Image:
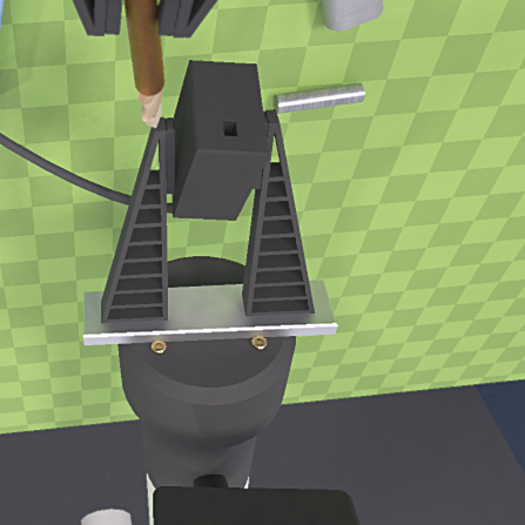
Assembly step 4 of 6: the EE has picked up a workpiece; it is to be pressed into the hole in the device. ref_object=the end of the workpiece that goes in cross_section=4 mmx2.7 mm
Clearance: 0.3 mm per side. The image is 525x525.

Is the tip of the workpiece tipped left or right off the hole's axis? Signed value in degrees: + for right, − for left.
3.4

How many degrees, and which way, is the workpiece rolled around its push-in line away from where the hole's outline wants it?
20.2° clockwise.

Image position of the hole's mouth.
[230, 128]

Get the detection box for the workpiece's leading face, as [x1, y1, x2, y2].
[145, 110, 161, 128]

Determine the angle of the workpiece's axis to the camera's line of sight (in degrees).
16.1 degrees

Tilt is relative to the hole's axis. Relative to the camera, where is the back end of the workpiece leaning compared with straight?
Toward the camera

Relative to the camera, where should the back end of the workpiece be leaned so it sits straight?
Away from the camera

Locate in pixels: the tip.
[153, 119]

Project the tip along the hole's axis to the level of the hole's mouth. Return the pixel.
[153, 122]

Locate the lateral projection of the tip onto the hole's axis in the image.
[231, 125]
